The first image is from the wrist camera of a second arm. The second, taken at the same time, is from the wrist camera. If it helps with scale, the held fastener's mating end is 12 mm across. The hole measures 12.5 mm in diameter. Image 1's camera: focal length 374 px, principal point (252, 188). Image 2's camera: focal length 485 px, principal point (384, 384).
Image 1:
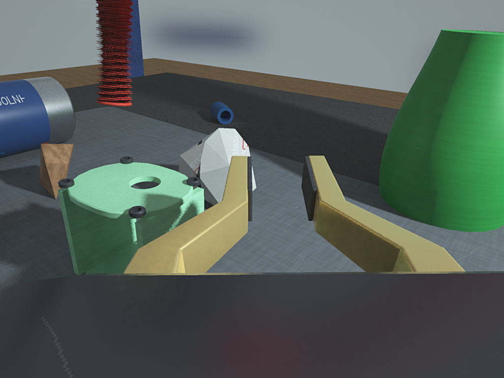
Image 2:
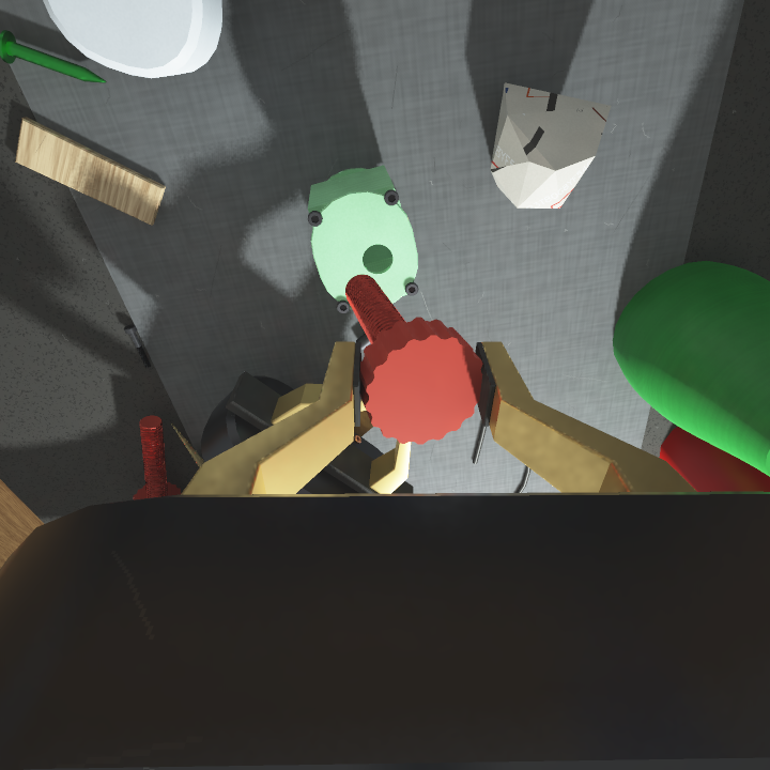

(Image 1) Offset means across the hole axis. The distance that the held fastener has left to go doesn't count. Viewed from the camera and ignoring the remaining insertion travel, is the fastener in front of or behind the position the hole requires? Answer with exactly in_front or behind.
in_front
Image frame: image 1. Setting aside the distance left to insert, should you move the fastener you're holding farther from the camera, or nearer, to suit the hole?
Farther
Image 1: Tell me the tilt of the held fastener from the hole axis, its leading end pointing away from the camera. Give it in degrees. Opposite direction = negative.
-7.7
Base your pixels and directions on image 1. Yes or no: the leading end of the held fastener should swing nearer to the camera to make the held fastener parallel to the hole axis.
No
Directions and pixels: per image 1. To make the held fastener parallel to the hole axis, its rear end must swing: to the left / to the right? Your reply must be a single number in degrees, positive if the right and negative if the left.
-6.4
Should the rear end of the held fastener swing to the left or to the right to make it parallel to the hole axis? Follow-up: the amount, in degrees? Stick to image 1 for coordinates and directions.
Left, 6.4 deg
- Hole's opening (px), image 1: (145, 182)
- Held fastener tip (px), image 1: (114, 104)
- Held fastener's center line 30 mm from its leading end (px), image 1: (114, 11)
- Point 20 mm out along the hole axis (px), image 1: (140, 134)
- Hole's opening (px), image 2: (377, 259)
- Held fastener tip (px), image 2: (361, 290)
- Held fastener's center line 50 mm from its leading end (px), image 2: (400, 351)
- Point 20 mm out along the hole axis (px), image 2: (382, 278)
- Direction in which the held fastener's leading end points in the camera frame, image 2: [-0.25, -0.49, 0.84]
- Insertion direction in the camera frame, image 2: [-0.09, -0.56, 0.82]
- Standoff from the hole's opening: 32.5 mm
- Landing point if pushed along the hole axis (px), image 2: (357, 258)
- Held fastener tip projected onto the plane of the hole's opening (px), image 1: (124, 187)
